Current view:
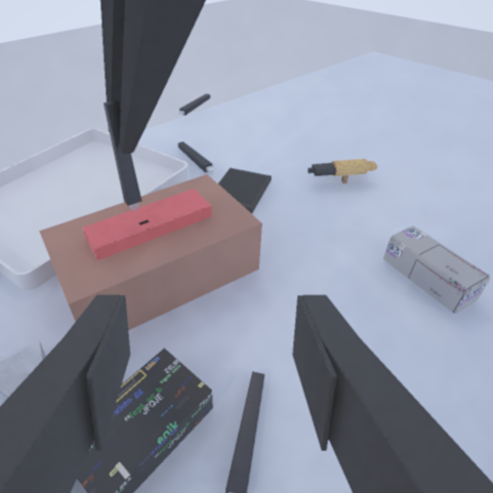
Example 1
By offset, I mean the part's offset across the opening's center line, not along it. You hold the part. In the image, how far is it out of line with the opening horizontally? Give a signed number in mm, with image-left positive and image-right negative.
+4.3 mm
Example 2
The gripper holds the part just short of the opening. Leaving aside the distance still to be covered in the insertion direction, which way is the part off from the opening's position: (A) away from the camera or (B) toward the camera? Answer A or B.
A
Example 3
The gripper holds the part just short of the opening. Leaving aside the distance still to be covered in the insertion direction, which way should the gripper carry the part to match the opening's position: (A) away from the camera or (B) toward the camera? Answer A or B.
B
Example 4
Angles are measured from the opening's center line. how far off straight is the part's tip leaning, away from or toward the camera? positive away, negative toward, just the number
-7°
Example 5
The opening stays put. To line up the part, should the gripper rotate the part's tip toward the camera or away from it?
Rotate the tip 7° away from the camera.
